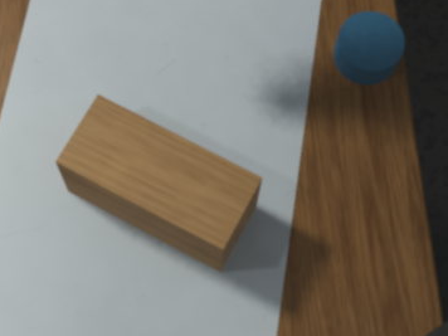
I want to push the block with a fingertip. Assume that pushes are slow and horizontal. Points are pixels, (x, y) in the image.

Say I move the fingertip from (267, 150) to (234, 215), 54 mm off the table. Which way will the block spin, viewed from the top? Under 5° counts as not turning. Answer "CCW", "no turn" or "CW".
CW
